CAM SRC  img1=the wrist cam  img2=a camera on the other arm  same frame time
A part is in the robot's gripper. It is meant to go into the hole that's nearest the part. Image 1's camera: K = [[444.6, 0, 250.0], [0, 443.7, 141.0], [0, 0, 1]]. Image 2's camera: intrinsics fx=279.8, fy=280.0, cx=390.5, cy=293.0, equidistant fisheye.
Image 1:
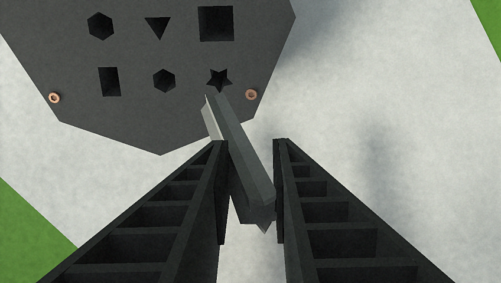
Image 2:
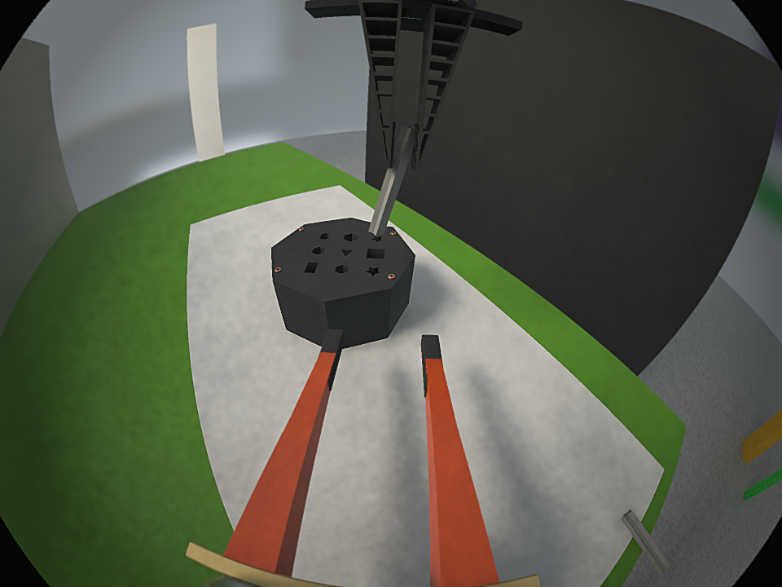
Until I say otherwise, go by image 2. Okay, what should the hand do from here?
Tilt the part's tail end 13° left, pivoting on its tip. Move the part 0.8 mm left and 0.9 mm toward the camera. Then guide it straight in.
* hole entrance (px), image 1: (219, 80)
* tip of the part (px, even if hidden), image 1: (214, 103)
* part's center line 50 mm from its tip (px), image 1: (244, 169)
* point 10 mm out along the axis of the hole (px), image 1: (217, 87)
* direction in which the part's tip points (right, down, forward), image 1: [-0.22, -0.40, 0.89]
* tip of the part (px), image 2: (375, 232)
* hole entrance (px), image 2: (373, 271)
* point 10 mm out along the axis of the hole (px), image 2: (373, 259)
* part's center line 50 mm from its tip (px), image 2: (399, 160)
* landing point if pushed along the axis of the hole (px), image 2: (374, 270)
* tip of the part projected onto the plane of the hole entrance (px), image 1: (220, 77)
